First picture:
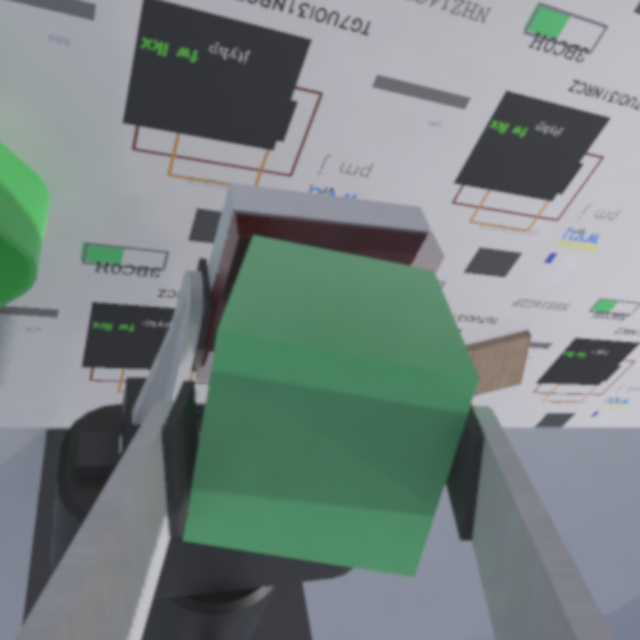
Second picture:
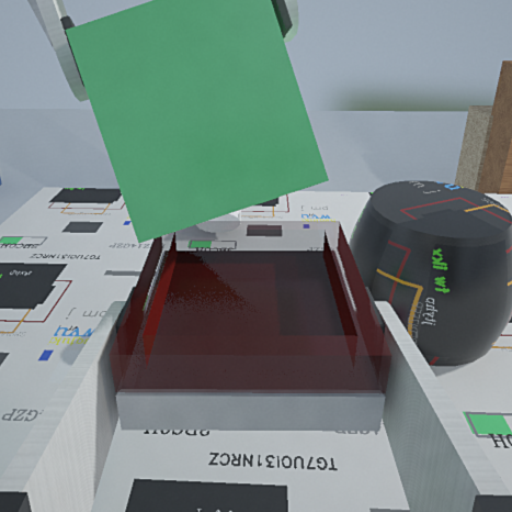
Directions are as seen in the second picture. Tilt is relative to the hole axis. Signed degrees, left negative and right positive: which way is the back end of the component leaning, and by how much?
-18°
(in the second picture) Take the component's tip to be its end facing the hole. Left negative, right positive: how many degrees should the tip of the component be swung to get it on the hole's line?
-18°
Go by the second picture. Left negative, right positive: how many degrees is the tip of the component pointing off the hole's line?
18°
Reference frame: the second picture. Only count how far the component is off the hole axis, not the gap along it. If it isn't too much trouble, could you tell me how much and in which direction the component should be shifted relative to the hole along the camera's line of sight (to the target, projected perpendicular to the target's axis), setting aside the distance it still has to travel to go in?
12.4 mm toward the camera
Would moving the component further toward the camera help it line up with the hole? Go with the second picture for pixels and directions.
Yes
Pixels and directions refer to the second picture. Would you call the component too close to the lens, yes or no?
No
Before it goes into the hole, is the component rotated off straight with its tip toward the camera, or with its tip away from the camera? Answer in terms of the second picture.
It's rotated with its tip toward the camera.
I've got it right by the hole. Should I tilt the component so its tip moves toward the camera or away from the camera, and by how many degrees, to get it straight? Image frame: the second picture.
Tip away from the camera, 21°
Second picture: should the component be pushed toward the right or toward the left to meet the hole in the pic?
toward the right
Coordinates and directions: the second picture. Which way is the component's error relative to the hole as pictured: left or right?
Left
